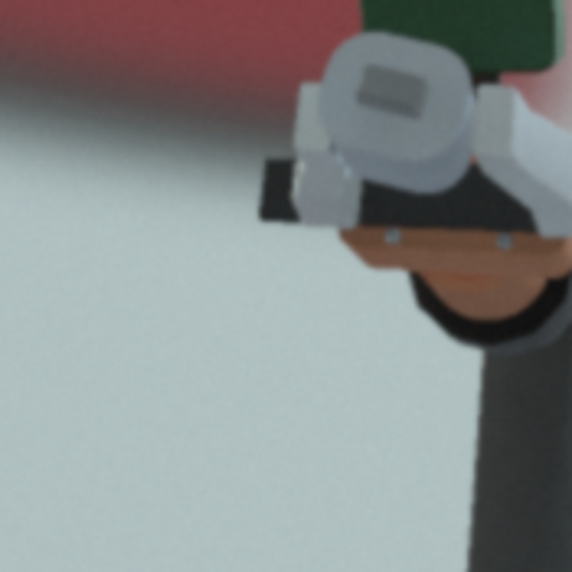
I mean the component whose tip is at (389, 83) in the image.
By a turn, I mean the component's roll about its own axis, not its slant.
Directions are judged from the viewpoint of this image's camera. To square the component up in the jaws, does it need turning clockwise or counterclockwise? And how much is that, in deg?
12° counterclockwise
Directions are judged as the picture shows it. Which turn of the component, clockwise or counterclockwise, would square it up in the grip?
Counterclockwise
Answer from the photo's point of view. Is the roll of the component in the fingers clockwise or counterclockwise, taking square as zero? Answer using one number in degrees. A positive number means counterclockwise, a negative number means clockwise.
-12
